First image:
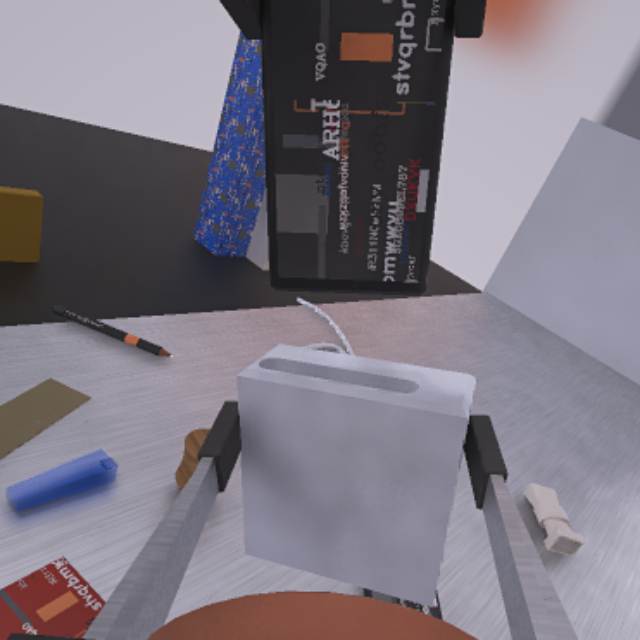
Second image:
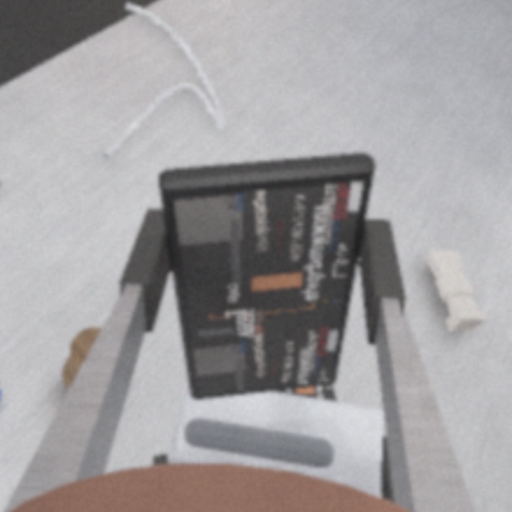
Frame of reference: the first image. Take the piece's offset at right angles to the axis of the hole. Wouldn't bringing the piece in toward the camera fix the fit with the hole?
Yes
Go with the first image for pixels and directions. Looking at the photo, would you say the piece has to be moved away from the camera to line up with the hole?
No
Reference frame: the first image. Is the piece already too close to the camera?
No
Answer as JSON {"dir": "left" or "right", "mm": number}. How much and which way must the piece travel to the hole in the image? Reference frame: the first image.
{"dir": "left", "mm": 2}
